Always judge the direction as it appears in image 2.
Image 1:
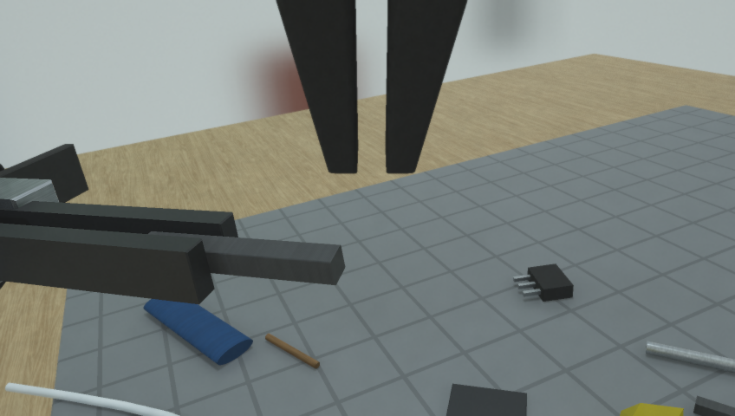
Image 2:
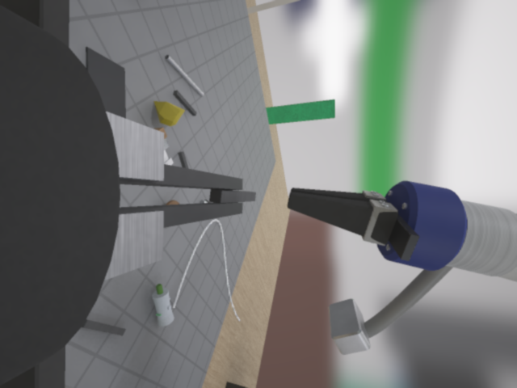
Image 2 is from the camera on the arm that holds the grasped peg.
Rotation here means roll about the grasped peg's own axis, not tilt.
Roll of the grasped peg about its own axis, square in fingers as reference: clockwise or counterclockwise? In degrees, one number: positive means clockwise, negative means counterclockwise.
7.4
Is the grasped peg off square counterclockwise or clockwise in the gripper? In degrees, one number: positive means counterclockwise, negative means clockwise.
-7.4
